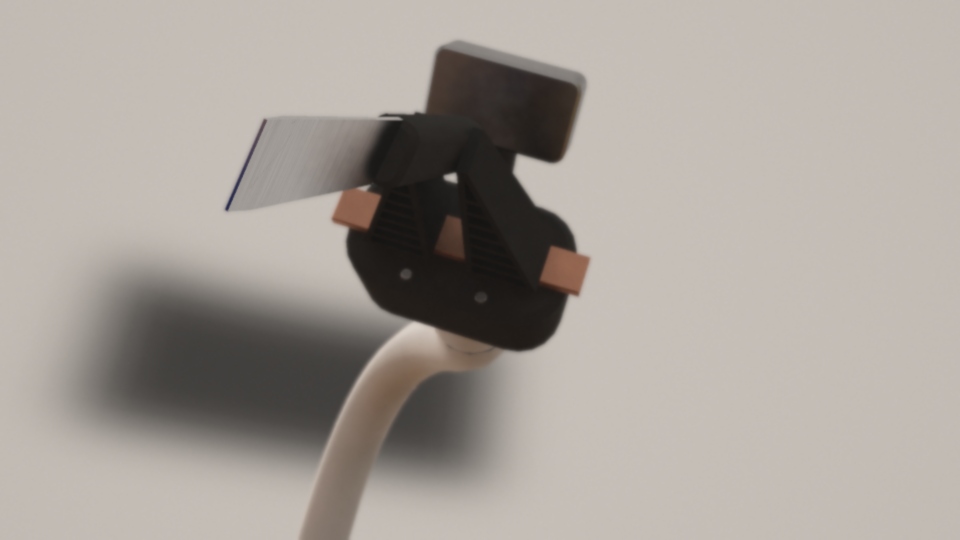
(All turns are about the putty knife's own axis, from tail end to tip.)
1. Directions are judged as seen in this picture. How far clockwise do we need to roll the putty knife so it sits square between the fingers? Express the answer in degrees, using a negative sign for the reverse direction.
-13
